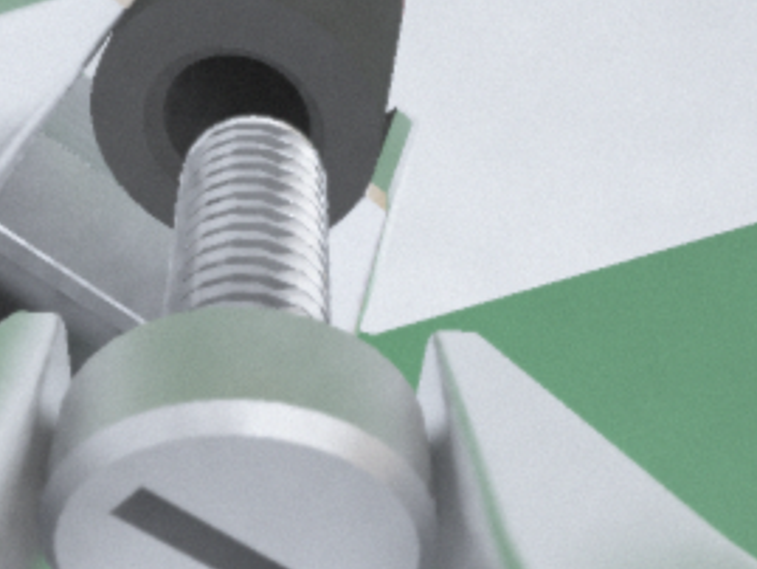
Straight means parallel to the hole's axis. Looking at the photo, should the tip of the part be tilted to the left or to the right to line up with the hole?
To the right.
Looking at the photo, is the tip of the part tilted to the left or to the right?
To the left.
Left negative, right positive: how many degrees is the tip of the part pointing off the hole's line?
-7°
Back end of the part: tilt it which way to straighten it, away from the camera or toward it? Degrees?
Away from the camera, 6°
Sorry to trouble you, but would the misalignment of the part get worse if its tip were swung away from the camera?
Yes
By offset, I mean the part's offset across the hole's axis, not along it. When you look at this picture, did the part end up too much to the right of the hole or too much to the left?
right
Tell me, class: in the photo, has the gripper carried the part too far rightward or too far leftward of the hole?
It has carried it too far rightward.
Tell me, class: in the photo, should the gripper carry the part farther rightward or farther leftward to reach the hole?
It should carry it farther leftward.
